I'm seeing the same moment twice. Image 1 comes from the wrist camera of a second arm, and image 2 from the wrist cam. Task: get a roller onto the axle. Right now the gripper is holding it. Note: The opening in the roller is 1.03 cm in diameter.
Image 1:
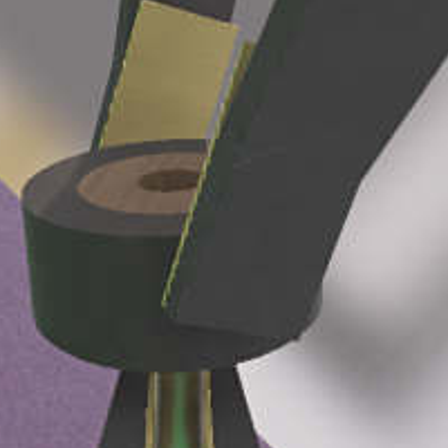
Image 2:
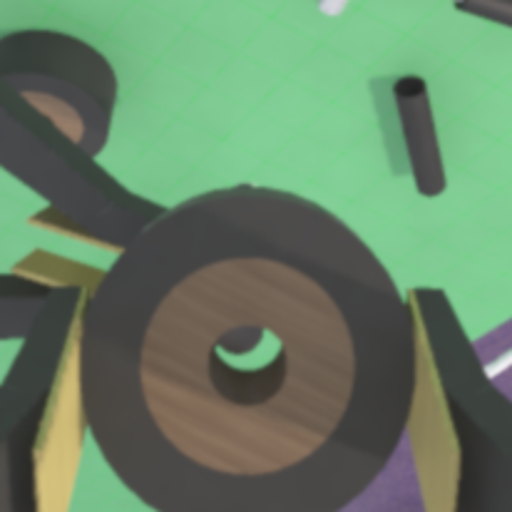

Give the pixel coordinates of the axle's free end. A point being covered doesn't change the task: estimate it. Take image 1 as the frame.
(179, 319)
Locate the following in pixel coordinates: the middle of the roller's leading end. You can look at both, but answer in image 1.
(177, 302)
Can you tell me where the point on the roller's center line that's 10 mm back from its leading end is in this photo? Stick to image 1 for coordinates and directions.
(174, 240)
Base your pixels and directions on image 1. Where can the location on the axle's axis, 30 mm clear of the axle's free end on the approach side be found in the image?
(180, 126)
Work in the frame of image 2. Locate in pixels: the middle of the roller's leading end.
(247, 334)
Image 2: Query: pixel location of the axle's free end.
(238, 329)
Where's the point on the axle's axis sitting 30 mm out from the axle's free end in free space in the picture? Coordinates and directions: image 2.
(234, 393)
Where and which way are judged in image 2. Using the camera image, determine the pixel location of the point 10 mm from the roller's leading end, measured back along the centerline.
(247, 349)
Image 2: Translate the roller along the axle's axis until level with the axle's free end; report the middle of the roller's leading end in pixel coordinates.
(247, 330)
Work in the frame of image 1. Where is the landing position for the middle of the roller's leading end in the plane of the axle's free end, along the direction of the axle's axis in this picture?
(177, 315)
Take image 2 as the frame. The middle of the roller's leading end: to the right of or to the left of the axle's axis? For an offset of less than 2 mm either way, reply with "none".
none
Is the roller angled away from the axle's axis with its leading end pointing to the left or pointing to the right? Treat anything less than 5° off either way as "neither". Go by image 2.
neither
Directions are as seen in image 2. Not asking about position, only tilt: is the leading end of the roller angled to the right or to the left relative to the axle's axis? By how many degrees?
0°
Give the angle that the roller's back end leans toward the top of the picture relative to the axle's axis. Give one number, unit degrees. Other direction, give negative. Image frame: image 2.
+3
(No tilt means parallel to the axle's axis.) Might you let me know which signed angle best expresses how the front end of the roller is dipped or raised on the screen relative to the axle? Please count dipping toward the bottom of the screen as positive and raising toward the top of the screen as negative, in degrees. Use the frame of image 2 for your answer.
+3°
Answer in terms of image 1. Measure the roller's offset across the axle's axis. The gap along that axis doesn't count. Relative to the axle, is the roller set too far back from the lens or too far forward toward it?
Too far back from the lens, 1.4 mm.
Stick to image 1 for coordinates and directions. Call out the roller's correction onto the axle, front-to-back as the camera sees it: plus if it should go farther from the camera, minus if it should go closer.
-1.4 mm
